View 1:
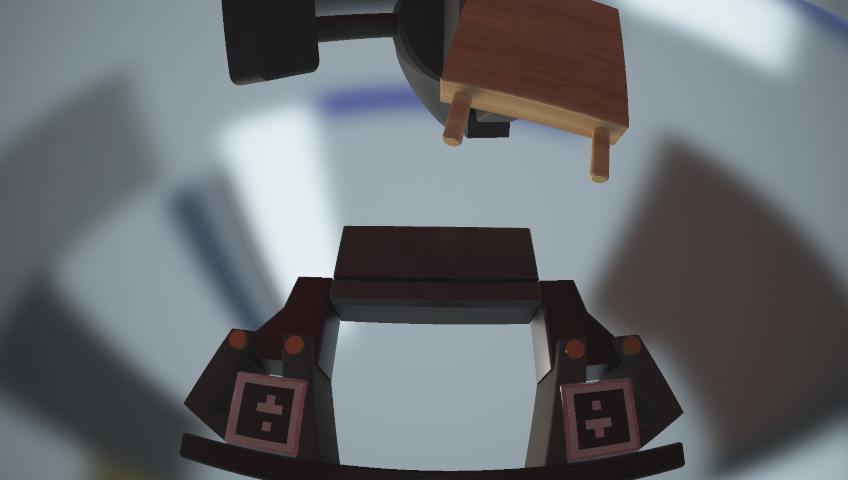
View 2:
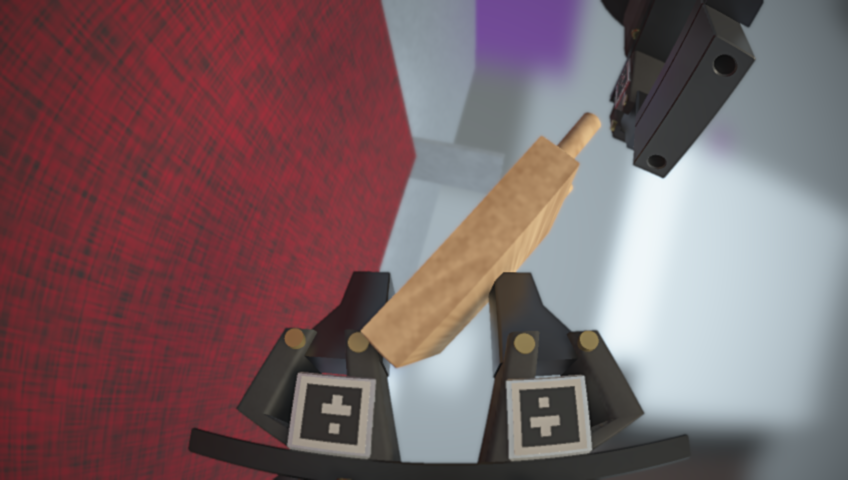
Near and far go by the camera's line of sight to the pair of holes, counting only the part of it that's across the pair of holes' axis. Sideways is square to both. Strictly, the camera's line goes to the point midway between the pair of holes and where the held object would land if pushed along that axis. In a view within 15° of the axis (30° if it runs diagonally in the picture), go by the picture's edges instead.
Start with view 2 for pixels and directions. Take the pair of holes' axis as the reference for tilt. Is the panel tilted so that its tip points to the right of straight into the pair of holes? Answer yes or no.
yes
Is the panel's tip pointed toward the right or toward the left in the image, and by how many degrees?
Toward the right, 25.0°
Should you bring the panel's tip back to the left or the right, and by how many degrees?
The left, 25.0°
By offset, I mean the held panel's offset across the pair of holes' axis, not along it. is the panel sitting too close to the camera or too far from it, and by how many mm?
too far from the camera, 12.8 mm
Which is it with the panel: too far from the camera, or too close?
Too far from the camera, 12.8 mm.
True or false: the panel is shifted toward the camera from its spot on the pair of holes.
False
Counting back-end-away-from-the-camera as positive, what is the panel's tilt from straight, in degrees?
5.0 degrees
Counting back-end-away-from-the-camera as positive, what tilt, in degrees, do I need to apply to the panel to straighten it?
-5.0 degrees
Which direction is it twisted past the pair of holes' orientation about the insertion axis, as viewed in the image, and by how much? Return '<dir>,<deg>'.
counterclockwise,2.7
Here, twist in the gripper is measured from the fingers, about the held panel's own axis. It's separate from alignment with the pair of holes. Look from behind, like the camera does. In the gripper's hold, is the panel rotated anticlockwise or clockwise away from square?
It's rotated anticlockwise by 11.9 degrees.
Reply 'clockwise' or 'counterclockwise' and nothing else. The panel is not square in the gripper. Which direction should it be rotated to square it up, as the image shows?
clockwise
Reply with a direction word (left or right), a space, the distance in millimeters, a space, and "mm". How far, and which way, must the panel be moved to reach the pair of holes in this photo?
right 30.6 mm
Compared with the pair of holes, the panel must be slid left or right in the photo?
Right
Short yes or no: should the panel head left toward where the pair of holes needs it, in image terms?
No
